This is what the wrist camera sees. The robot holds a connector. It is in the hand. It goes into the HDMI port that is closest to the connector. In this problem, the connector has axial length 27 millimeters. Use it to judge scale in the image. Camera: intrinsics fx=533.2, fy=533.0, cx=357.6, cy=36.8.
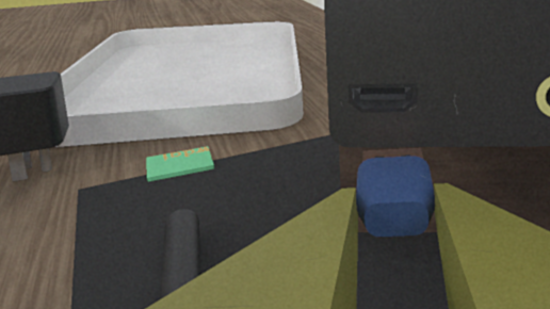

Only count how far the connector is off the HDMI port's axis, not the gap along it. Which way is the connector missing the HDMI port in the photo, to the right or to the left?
It's missing it to the right.
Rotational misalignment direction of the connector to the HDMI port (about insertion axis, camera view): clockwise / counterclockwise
counterclockwise
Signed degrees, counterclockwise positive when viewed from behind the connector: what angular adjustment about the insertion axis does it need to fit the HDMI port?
-3
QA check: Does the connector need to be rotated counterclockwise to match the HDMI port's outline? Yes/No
No
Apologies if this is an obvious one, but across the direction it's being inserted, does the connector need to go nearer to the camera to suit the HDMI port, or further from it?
nearer
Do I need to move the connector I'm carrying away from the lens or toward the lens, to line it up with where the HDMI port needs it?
I need to move it toward the lens.
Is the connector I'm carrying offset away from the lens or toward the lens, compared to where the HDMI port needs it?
It's offset away from the lens.
